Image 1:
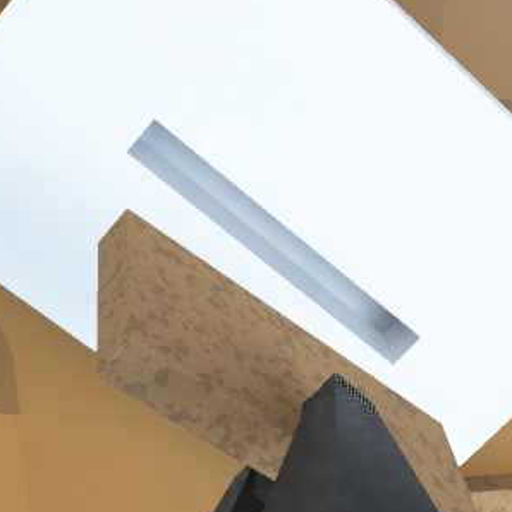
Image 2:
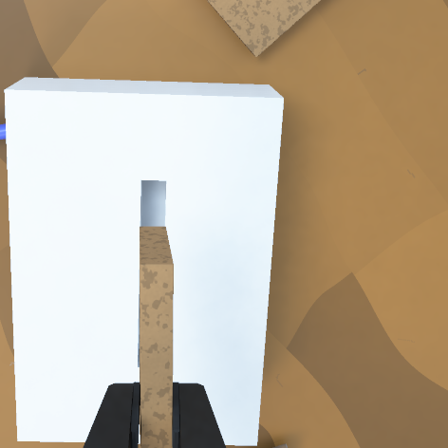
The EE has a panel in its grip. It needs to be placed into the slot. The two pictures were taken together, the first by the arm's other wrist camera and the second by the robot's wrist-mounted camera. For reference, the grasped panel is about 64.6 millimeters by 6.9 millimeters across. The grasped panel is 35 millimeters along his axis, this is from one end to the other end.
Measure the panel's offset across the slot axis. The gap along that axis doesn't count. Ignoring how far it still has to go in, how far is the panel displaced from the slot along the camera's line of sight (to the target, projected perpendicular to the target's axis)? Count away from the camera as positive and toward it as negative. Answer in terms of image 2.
+2 mm
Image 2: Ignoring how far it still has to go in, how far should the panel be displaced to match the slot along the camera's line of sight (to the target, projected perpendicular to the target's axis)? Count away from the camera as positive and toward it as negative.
-2 mm
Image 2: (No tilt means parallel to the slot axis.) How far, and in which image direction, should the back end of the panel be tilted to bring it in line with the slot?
2° to the left
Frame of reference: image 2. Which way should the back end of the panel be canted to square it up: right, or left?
It should be canted left.
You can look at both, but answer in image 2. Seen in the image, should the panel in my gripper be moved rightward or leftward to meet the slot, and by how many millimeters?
Leftward, 1 mm
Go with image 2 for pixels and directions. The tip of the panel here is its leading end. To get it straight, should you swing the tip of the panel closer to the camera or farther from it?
closer
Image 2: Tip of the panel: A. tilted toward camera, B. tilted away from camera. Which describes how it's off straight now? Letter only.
B
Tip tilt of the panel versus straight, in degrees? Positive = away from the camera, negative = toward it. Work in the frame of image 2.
+7°
